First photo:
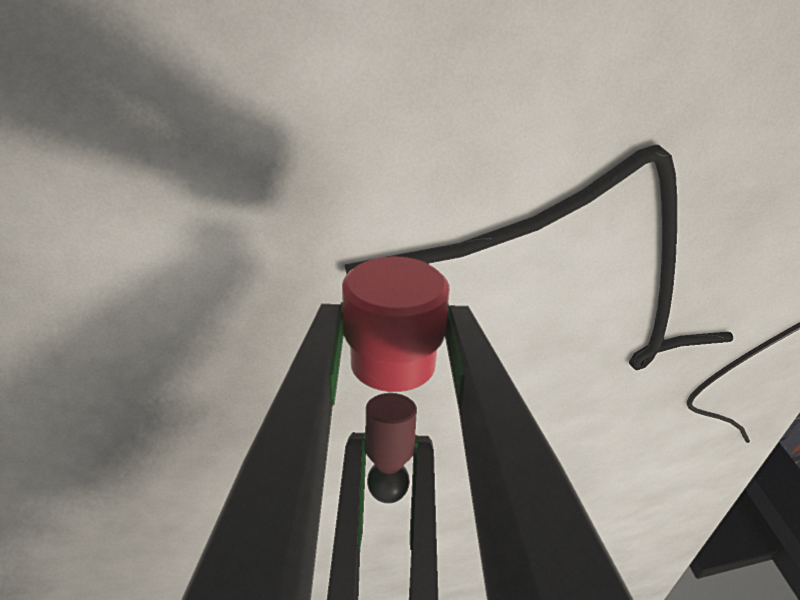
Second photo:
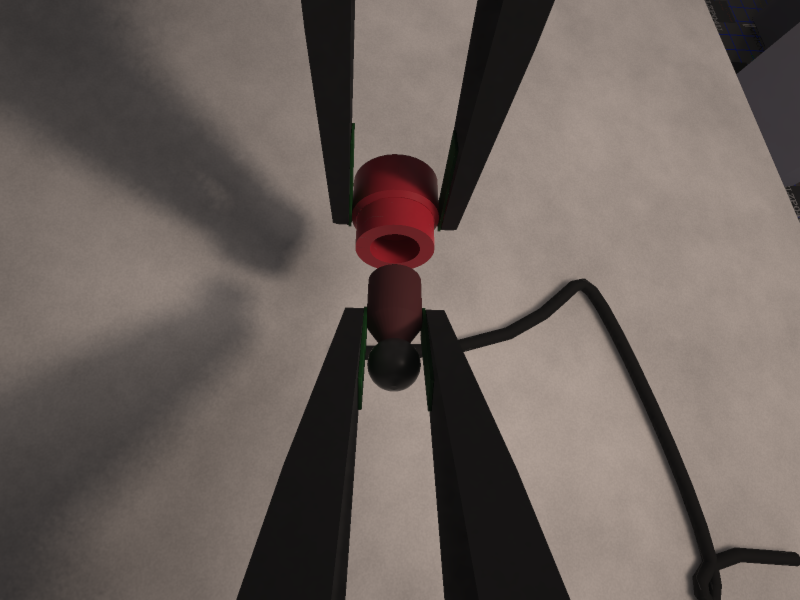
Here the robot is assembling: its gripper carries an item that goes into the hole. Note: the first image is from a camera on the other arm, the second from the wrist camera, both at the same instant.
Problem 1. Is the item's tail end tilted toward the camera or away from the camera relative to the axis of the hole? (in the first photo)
Toward
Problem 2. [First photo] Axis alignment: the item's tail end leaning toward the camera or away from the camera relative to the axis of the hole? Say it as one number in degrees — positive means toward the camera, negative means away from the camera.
+10
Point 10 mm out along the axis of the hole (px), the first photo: [392, 391]
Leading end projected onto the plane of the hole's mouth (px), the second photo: [395, 242]
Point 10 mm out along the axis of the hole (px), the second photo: [394, 281]
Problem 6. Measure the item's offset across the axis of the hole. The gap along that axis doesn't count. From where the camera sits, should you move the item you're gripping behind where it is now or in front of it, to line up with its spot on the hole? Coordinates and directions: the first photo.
Behind
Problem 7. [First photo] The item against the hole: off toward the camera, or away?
toward the camera
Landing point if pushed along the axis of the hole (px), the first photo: [392, 370]
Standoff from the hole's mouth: 12.0 mm
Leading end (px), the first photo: [391, 406]
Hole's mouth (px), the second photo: [394, 249]
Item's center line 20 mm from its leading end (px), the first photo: [388, 467]
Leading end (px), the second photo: [394, 280]
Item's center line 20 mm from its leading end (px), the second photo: [394, 346]
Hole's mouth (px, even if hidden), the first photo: [393, 362]
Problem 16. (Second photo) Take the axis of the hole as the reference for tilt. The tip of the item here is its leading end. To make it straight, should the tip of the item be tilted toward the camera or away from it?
The tip should be tilted 10° toward the camera.
